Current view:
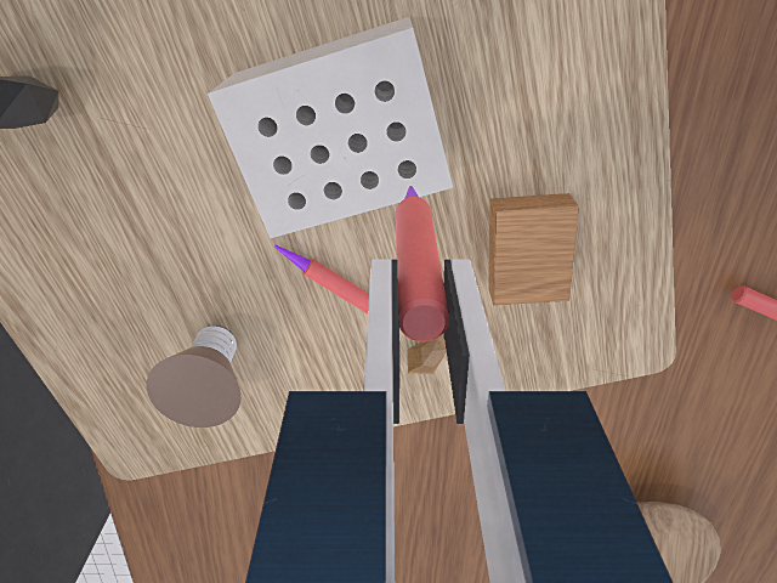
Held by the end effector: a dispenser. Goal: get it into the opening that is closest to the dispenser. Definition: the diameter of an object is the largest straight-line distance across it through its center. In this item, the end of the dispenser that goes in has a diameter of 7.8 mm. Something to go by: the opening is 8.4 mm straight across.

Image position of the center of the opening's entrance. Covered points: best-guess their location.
(396, 131)
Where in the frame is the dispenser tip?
(410, 188)
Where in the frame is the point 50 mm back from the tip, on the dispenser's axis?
(417, 255)
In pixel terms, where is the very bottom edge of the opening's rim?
(396, 141)
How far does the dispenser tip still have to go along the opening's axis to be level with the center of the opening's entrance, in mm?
Hard to tell when looking along the axis: probably 44 to 71 mm. A side view would settle it.
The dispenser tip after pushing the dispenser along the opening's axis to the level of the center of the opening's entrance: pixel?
(405, 134)
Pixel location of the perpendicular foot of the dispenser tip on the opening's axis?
(398, 184)
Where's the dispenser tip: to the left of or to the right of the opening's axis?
right
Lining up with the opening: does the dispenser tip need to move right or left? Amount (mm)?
left, 4 mm
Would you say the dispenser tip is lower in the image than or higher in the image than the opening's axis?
lower
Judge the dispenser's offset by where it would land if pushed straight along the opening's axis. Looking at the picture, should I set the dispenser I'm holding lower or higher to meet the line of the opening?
higher
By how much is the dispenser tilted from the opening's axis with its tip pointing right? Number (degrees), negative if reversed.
0
